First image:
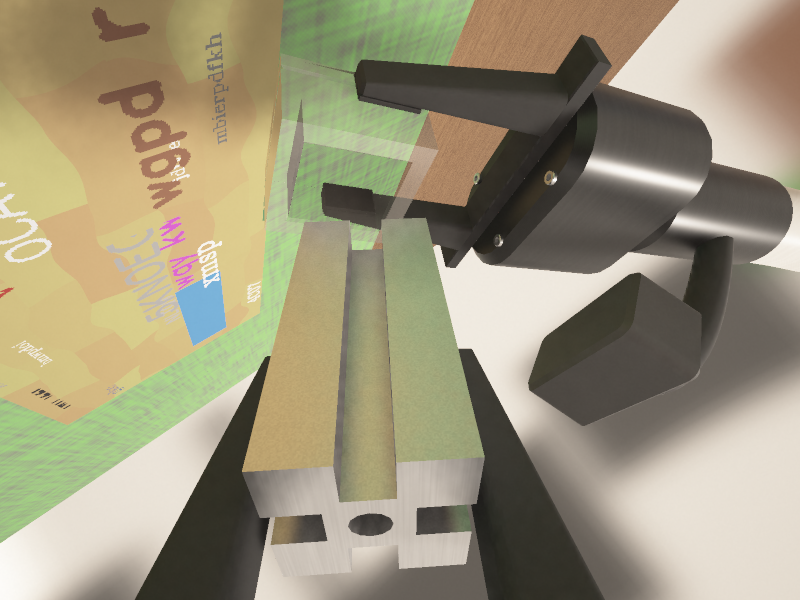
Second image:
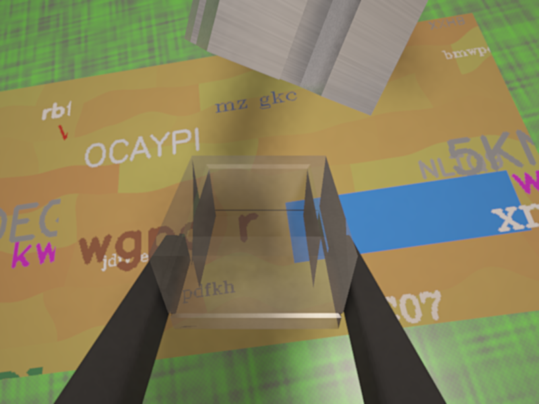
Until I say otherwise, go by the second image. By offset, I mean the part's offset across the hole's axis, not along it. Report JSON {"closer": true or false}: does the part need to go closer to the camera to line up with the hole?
{"closer": false}

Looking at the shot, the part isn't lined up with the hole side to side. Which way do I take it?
Left

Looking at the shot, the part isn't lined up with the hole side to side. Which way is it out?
Right

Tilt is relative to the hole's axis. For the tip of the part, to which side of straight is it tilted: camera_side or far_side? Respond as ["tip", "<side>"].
["tip", "camera_side"]

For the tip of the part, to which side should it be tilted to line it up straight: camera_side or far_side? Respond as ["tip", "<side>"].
["tip", "far_side"]

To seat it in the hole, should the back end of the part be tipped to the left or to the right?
left

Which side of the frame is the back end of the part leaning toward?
Right
